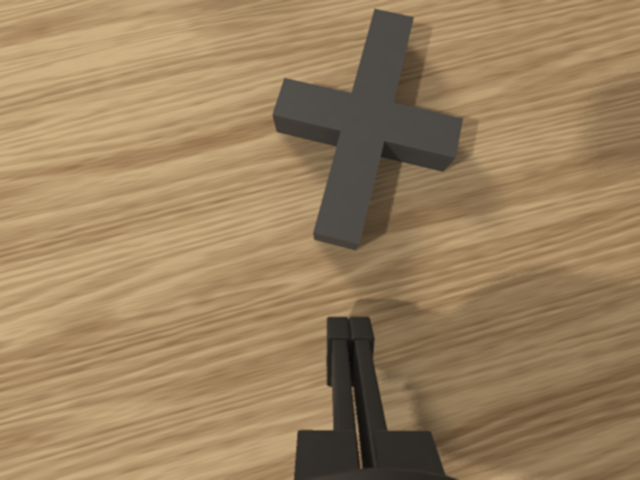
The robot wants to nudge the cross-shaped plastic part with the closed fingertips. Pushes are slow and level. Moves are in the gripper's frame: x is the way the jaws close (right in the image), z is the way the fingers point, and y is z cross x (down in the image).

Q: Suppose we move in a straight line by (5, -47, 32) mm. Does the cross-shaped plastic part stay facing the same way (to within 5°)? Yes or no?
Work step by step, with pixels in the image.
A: The push goes from (347, 340) to (355, 219).
In the image, it goes mostly up.
The center of mass is at (365, 125).
The push's line passes through the center of mass.
Pushing up, through the center of mass, slides it with almost no turn.
Answer: Yes

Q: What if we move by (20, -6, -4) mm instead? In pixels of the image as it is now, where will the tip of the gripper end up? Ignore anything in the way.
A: (394, 337)
